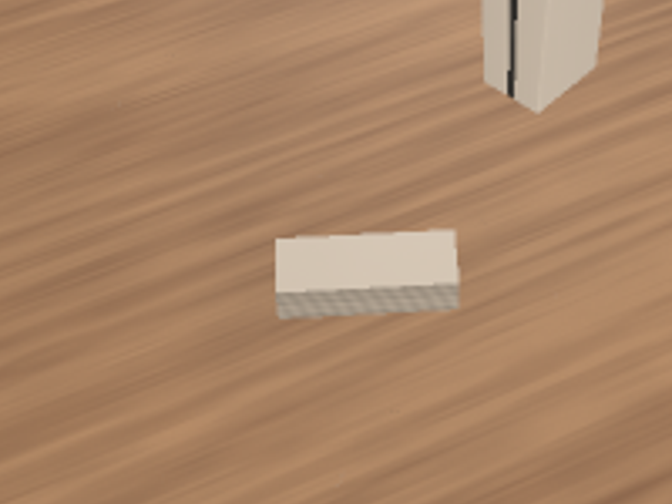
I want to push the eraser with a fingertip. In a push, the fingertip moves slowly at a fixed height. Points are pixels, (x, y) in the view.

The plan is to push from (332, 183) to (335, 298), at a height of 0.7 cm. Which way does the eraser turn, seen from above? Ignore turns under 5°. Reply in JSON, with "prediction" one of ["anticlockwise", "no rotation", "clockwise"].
{"prediction": "anticlockwise"}
